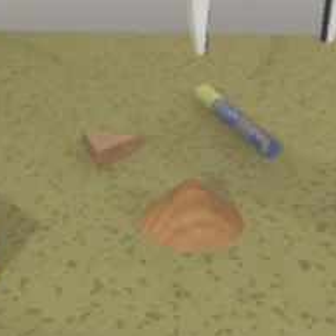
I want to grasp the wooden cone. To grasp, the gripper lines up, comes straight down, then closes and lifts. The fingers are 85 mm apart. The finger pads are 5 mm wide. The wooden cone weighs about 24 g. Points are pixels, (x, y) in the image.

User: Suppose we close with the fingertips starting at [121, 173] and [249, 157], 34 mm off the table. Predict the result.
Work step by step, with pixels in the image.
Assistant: Way in: clear.
Between the pads: nothing. They close 11 mm short of it.
Answer: The fingers miss it, and close on air.
